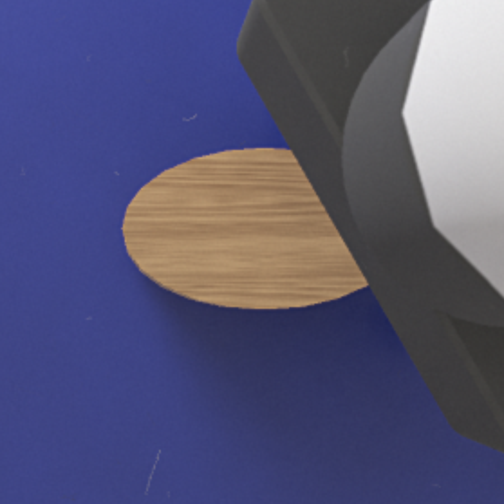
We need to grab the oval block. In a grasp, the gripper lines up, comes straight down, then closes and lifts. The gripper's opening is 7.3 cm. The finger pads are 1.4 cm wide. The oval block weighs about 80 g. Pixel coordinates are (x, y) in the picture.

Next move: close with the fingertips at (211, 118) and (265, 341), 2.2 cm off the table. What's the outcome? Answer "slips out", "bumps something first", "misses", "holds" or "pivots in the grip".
holds
